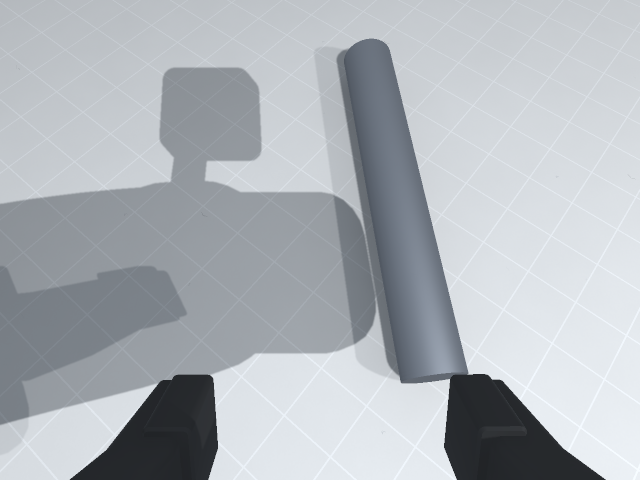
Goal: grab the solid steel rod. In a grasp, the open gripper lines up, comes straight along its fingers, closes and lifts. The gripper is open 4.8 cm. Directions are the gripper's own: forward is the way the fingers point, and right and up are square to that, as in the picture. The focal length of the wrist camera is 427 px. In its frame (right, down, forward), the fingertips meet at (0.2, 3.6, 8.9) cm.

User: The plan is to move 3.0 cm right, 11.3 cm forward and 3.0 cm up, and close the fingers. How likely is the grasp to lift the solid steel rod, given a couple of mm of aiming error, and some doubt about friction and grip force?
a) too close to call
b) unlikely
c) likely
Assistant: b

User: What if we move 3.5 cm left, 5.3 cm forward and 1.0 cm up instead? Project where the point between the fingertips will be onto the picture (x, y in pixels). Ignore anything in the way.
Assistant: (217, 280)
